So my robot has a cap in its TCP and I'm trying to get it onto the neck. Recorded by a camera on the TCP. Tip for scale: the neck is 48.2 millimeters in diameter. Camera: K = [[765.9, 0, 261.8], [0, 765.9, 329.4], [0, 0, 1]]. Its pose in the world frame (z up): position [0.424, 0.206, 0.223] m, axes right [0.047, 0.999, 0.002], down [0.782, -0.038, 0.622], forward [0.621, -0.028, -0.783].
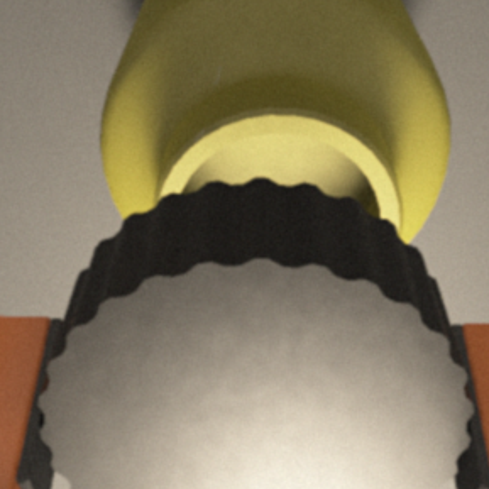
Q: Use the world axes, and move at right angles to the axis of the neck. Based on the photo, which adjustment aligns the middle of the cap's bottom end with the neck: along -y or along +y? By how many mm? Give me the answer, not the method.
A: 4 mm +y
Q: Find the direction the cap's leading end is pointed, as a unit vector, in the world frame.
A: [0.00, 0.00, -1.00]
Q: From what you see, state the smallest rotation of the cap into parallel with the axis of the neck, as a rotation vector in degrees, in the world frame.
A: [0, 0, 0]
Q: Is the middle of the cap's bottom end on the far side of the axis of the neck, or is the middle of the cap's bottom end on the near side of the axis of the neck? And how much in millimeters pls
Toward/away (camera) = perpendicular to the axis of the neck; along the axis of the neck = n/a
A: 6 mm to the near side
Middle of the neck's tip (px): [277, 231]
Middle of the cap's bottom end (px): [256, 346]
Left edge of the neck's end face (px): [157, 232]
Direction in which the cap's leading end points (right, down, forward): [0.00, -0.62, 0.78]
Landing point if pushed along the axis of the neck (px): [257, 205]
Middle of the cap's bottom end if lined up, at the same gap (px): [282, 374]
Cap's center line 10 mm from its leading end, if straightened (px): [256, 393]
